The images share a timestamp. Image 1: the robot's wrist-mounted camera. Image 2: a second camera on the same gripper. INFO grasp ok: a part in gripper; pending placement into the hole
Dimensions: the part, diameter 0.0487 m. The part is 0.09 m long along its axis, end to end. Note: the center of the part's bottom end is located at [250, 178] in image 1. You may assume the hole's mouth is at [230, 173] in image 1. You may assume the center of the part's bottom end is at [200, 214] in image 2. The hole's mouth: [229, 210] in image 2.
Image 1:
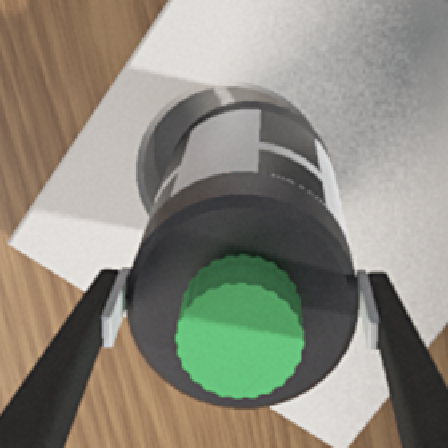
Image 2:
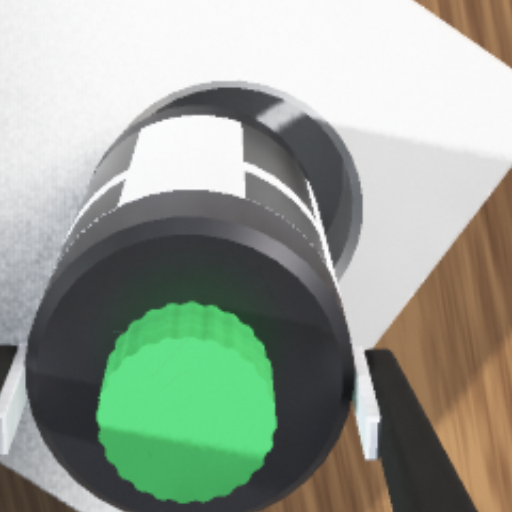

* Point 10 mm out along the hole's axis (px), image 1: [228, 185]
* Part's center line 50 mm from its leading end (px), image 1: [245, 251]
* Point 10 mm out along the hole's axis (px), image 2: [229, 225]
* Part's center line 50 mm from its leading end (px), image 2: [194, 306]
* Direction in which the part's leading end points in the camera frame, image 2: [0.01, -0.18, 0.98]
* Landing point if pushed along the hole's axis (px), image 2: [200, 209]
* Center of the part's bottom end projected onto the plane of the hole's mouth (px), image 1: [251, 174]
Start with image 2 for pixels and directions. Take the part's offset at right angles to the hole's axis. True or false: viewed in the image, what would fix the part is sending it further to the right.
True
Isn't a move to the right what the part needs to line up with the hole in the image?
Yes
